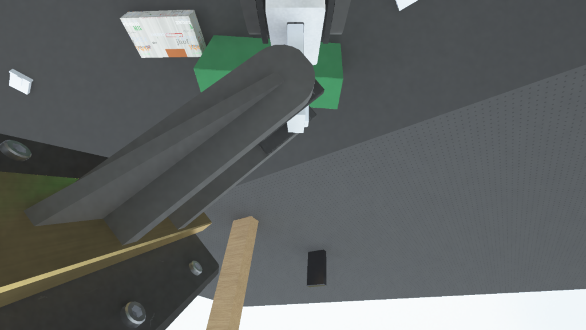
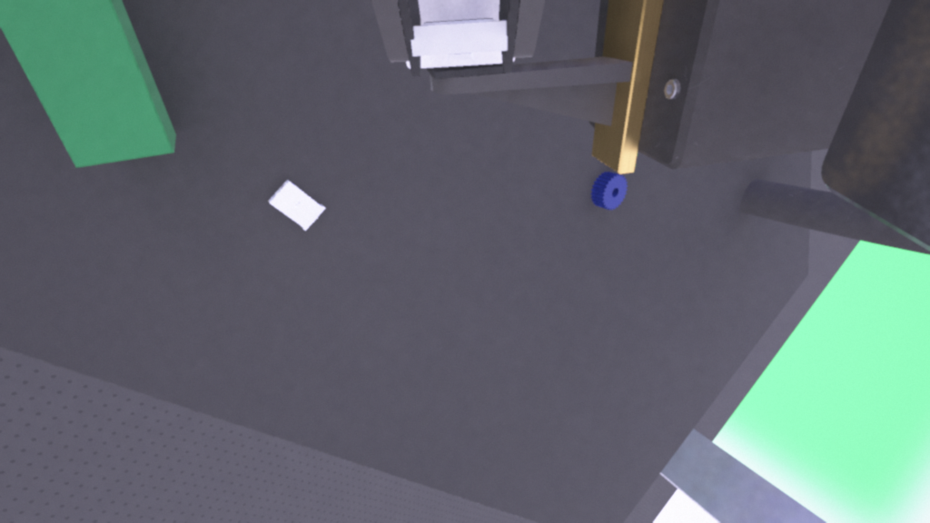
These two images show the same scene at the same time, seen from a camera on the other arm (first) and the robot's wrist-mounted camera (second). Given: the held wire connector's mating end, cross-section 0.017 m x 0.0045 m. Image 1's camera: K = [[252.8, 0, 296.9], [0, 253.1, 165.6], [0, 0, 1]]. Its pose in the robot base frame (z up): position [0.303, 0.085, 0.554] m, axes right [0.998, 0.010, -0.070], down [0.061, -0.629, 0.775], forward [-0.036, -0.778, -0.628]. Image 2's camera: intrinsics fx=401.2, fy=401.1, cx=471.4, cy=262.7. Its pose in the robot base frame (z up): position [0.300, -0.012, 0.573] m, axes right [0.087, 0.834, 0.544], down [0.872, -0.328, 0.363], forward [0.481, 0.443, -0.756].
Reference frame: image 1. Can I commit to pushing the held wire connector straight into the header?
Yes. It's lined up and straight, so guide it straight in.
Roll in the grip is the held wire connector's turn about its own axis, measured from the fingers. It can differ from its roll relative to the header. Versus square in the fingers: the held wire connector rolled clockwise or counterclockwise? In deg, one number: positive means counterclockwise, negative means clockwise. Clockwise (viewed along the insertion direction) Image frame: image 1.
1
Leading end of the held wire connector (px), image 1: (295, 41)
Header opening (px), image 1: (295, 41)
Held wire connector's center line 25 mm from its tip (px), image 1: (295, 120)
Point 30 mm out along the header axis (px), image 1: (295, 136)
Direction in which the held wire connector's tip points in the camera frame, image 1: [0.00, -0.99, 0.12]
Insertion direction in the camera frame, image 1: [0.00, -0.99, 0.12]
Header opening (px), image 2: (459, 31)
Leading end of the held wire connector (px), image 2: (459, 31)
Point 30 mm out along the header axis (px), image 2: (459, 40)
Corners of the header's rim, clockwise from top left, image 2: (423, 22), (493, 17), (494, 40), (425, 44)
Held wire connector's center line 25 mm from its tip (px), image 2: (459, 38)
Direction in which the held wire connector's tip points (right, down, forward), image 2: [-0.03, -0.54, 0.84]
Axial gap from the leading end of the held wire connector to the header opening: 0.1 mm
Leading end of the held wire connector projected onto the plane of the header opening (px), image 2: (459, 31)
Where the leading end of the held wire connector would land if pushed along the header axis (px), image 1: (295, 41)
